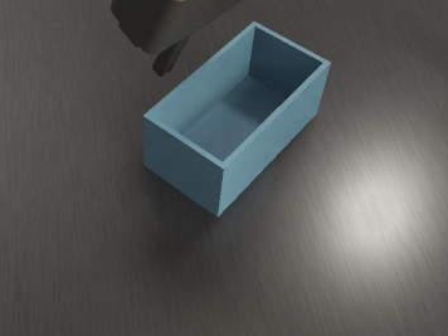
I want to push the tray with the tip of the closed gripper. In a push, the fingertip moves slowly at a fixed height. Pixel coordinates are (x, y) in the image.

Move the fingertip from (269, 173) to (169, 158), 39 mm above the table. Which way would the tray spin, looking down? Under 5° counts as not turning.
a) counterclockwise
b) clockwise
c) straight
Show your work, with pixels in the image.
In the image, it goes mostly left.
The center of mass is at (236, 119). Projected to the push's height, it's at (238, 104).
The push's line passes below the center of mass.
Pushing left, below the center of mass, turns it clockwise.
Answer: b
